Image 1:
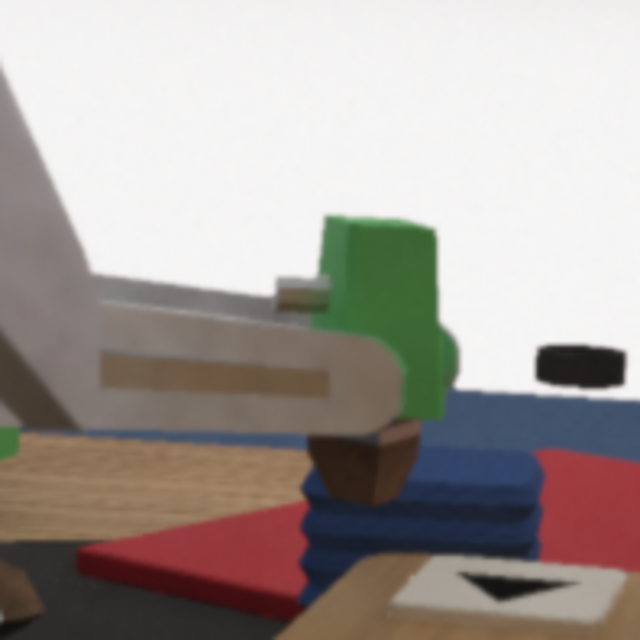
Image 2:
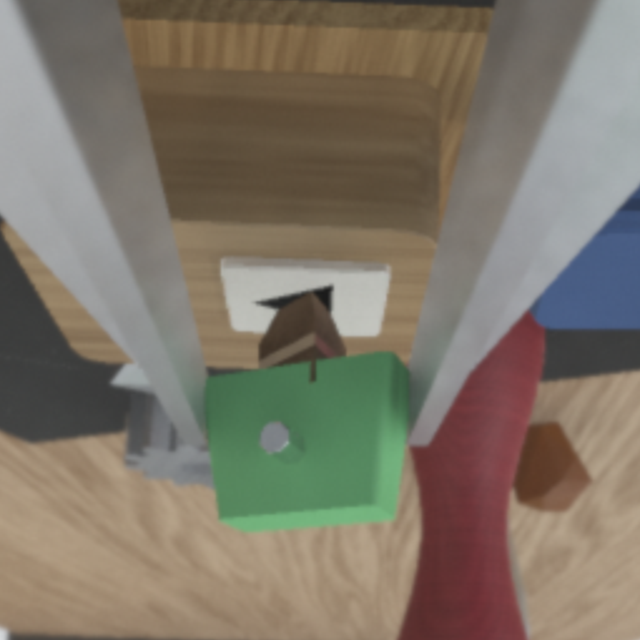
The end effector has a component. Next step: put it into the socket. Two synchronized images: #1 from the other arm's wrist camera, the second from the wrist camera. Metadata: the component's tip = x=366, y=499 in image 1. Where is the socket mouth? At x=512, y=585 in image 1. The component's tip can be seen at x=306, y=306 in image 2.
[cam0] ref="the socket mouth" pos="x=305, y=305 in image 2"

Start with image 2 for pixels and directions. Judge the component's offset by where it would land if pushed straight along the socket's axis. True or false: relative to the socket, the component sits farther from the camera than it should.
False
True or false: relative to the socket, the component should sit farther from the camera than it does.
True
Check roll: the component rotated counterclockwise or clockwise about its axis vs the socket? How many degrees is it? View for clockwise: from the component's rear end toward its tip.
22 degrees counterclockwise
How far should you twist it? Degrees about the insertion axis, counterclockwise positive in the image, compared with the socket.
-22
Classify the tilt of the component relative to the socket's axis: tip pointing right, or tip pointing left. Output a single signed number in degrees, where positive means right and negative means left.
-3
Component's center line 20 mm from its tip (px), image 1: x=373, y=330
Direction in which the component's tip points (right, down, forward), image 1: [-0.06, 0.97, 0.23]
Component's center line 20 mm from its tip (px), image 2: x=306, y=434
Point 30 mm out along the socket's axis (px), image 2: x=296, y=474
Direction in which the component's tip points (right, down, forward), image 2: [0.00, -0.98, 0.19]
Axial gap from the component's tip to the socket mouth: 9 mm
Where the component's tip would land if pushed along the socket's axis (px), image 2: x=309, y=252
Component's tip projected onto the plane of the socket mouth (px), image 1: x=364, y=571
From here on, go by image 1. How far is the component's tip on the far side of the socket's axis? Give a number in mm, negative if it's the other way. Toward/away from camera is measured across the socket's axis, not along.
4
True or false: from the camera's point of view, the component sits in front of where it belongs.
False
